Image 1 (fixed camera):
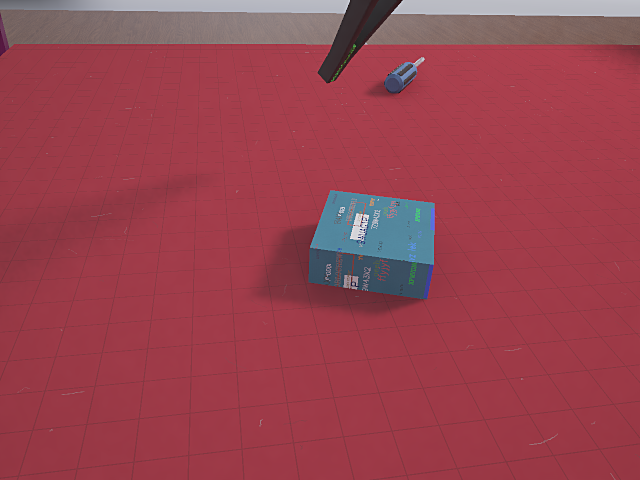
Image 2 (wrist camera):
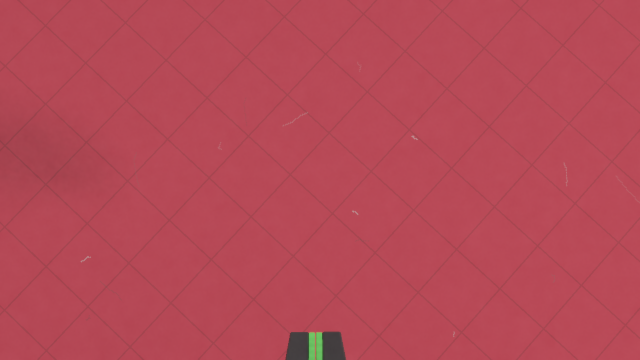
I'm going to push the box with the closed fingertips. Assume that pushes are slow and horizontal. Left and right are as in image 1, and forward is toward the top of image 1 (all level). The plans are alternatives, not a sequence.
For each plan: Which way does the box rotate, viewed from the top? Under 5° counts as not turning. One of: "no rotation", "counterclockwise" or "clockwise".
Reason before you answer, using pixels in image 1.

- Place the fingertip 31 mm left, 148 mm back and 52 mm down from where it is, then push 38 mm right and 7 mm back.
Center of mass: (374, 240)
Path: (267, 251) to (339, 261)
Looking along the push, its line passes 30 mm right of the center of mass.
Pushing on the right turns it counterclockwise.
Answer: counterclockwise

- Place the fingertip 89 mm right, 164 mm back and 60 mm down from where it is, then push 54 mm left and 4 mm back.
Center of mass: (374, 240)
Path: (491, 288) to (391, 289)
Looking along the push, its line passes 40 mm left of the center of mass.
Pushing on the left turns it clockwise.
Answer: clockwise

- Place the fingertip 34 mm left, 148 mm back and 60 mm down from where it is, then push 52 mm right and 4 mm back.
Center of mass: (374, 240)
Path: (262, 263) to (358, 270)
Looking along the push, its line passes 25 mm right of the center of mass.
Pushing on the right turns it counterclockwise.
Answer: counterclockwise

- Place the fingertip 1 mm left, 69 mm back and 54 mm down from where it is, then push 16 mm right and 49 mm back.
Center of mass: (374, 240)
Path: (321, 188) to (349, 228)
Looking along the push, its line passes 11 mm right of the center of mass.
Pushing on the right turns it counterclockwise.
Answer: counterclockwise

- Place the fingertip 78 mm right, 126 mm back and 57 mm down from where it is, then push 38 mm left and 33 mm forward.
Center of mass: (374, 240)
Path: (457, 244) to (386, 213)
Looking along the push, its line passes 33 mm right of the center of mass.
Pushing on the right turns it counterclockwise.
Answer: counterclockwise

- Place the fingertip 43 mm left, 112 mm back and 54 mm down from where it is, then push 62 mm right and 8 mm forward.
Center of mass: (374, 240)
Path: (252, 219) to (355, 216)
Looking along the push, its line passes 25 mm left of the center of mass.
Pushing on the left turns it clockwise.
Answer: clockwise
